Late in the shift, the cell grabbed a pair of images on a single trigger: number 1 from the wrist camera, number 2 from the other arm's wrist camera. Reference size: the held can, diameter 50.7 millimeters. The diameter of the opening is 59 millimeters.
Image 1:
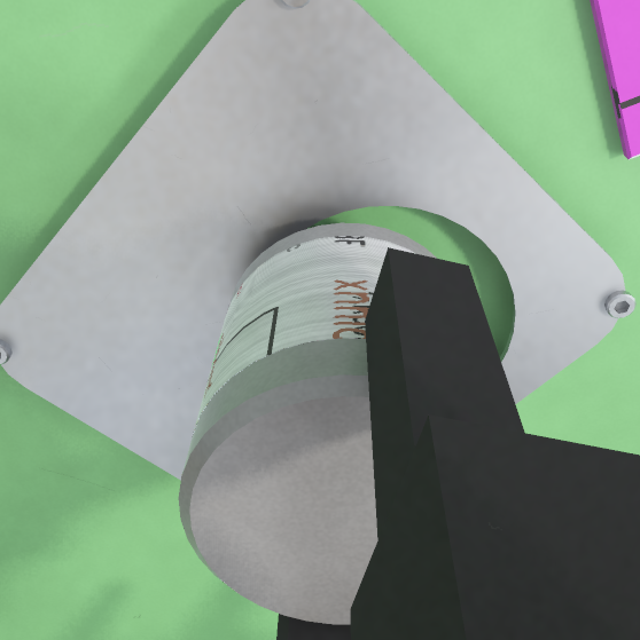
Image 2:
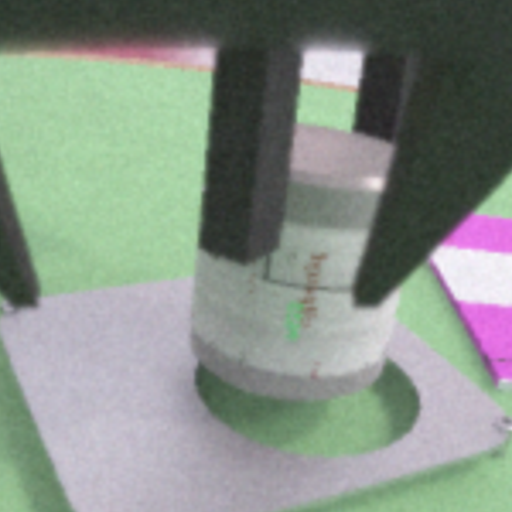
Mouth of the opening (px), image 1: [383, 327]
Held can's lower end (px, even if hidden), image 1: [346, 327]
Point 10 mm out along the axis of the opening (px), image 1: [385, 353]
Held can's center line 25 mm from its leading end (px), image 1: [347, 399]
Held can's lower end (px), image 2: [285, 351]
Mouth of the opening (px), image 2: [308, 384]
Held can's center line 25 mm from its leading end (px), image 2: [299, 263]
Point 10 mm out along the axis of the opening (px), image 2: [314, 351]
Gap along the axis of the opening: 5.4 mm
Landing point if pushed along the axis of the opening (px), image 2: [282, 369]
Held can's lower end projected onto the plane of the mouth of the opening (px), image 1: [346, 314]
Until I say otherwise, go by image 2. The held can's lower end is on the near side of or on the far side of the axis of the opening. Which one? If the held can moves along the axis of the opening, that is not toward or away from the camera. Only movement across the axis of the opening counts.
Far side
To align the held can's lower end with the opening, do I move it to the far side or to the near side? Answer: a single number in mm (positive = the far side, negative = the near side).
-5.1
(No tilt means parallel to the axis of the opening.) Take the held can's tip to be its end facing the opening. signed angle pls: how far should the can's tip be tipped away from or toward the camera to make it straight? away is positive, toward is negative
+2°
